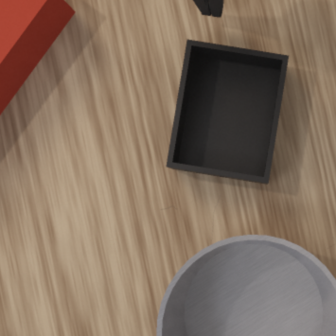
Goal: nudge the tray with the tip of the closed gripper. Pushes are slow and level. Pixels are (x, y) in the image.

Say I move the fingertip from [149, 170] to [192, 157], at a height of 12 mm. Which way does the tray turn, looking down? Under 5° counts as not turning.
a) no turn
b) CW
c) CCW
c
